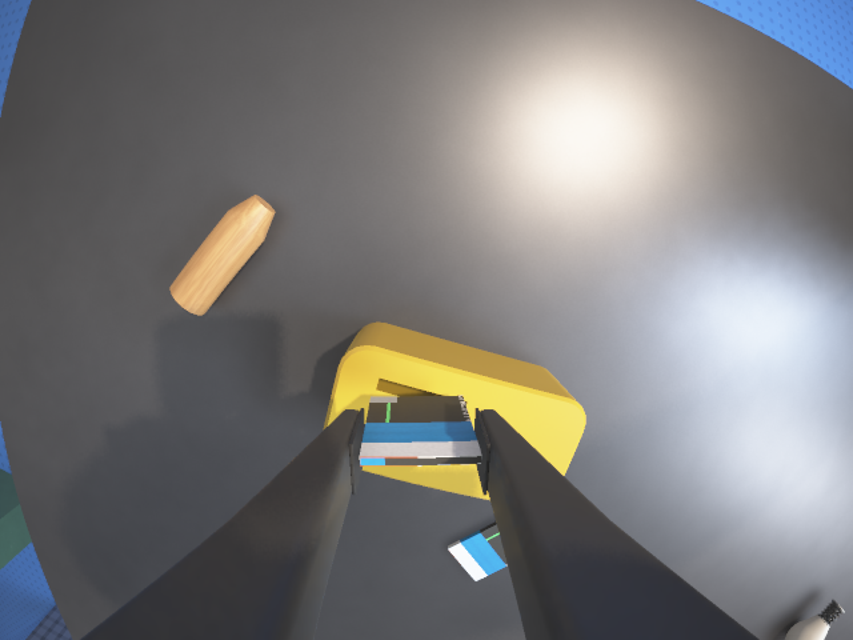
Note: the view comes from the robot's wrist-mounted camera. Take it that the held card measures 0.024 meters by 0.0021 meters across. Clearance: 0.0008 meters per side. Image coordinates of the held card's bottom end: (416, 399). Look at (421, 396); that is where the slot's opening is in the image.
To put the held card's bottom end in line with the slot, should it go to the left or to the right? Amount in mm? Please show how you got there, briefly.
Leading end at (416, 399), slot at (421, 396)
Gap along the axis ≈ 7.5 mm
Pushed straight in, it lands at (417, 390)
Its miss has a component of 4.9 px to the left
Scale that way ≈ 3.61 px/mm
Offset = 4.9 / 3.61 = 1.4 mm
Final answer: 1.4 mm right
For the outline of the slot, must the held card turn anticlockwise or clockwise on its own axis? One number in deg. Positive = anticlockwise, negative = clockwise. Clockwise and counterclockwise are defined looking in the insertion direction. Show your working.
Across its leading end, its midline runs from (370, 399) to (462, 398)
Matched to the slot, that would run from (372, 388) to (460, 410)
So it's rolled about 16° anticlockwise
Final answer: -16
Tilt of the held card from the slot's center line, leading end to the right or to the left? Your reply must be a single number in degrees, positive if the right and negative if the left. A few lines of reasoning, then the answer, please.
Leading end at (416, 399)
30 mm back along its center line: (420, 456)
If it were straight, that would be at (415, 452)
The difference has a component of 4.7 px to the right
At about 5.04 px/mm, that's 4.7 / 5.04 = 0.9 mm
Its rear end leans asin(0.9 / 30) = 2° that way, so its leading end points to the left
Final answer: -2
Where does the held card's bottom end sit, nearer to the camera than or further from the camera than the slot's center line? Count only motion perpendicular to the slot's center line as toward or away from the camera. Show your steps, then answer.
Leading end at (416, 399), slot at (421, 396)
Gap along the axis ≈ 7.5 mm
Pushed straight in, it lands at (417, 390)
Its miss has a component of 5.9 px nearer to the camera
Scale that way ≈ 3.37 px/mm
Offset = 5.9 / 3.37 = 1.8 mm
Final answer: nearer
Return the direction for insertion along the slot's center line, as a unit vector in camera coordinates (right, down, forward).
[0.00, -0.17, 0.99]
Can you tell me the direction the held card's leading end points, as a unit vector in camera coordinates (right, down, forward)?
[-0.03, -0.20, 0.98]
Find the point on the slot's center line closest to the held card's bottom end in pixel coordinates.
(422, 405)
